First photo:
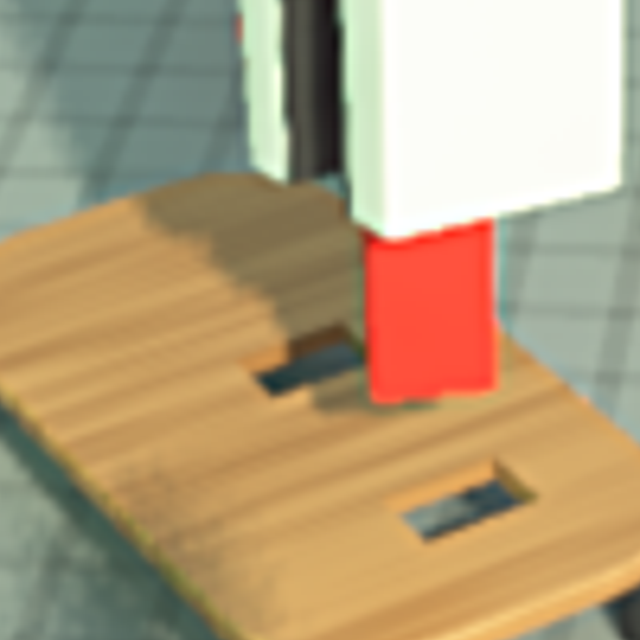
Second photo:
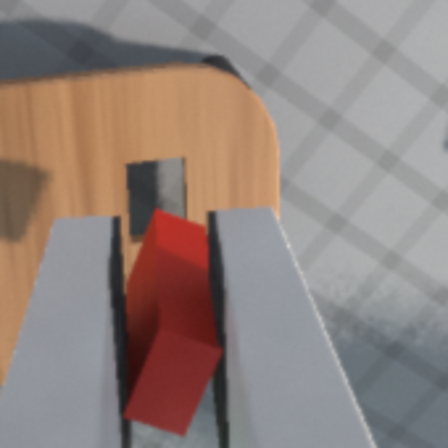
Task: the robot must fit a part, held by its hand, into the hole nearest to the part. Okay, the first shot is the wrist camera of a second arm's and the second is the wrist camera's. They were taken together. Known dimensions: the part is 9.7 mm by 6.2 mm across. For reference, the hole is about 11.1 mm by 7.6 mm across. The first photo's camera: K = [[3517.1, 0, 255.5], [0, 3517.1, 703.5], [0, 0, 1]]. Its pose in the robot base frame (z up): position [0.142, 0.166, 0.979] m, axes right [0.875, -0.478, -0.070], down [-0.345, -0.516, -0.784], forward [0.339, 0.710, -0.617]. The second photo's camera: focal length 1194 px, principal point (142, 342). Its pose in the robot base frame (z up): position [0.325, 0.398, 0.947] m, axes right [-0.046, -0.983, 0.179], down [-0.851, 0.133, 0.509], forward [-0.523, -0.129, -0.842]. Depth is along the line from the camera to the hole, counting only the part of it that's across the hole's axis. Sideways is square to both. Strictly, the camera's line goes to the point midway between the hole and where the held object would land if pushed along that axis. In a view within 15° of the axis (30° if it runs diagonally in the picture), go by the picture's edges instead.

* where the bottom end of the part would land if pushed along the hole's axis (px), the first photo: (436, 497)
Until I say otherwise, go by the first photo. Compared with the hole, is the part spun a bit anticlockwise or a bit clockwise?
clockwise
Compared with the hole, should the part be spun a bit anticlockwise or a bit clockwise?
anticlockwise
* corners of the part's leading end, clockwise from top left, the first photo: (367, 372), (485, 363), (495, 390), (375, 400)
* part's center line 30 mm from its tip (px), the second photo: (171, 366)
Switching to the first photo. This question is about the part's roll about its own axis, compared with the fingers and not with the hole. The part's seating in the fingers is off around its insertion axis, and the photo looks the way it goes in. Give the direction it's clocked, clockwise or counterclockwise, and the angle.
clockwise, 23.4°
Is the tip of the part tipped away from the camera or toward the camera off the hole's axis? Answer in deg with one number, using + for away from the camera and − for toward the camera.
-11.9
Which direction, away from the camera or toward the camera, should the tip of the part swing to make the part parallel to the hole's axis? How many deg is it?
away, 11.9°
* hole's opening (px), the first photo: (460, 499)
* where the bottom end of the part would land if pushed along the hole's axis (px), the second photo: (147, 213)
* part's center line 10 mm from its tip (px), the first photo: (427, 264)
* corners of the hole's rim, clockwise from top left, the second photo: (125, 163), (185, 156), (188, 236), (130, 244)
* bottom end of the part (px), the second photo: (165, 254)
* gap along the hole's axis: 0.0115 m
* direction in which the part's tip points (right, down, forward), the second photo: [0.00, -0.42, 0.91]
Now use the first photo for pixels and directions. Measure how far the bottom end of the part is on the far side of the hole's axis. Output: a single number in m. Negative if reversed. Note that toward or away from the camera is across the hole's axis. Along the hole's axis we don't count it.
0.0004
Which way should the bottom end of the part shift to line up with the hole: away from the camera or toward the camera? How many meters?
toward, 0.0004 m
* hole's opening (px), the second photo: (157, 200)
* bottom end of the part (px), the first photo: (431, 381)
